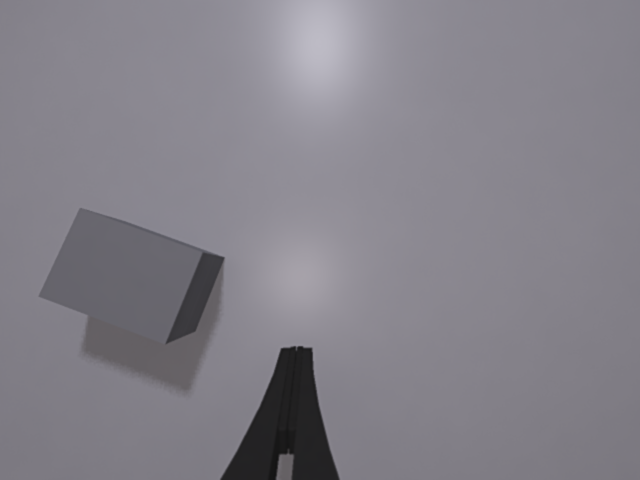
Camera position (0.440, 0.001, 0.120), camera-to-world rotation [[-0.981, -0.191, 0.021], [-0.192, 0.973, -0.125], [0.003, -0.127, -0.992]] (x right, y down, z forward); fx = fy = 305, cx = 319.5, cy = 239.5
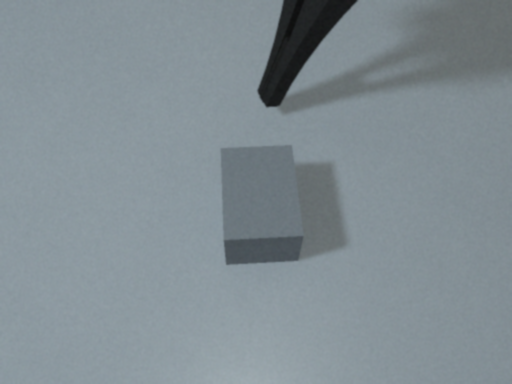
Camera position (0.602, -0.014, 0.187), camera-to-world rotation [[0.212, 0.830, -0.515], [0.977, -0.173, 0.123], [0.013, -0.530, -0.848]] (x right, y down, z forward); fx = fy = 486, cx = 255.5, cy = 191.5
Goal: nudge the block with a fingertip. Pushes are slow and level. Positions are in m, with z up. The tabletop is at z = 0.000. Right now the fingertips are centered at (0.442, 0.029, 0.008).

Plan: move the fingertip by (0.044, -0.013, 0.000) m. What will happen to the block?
It slides along with almost no turn.

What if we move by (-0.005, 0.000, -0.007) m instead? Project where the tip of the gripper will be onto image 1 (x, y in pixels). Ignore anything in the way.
(311, 353)

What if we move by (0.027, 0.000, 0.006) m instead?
(218, 344)

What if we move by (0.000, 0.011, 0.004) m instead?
(290, 390)

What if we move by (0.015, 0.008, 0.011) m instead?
(242, 379)

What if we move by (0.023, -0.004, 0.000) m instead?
(236, 332)
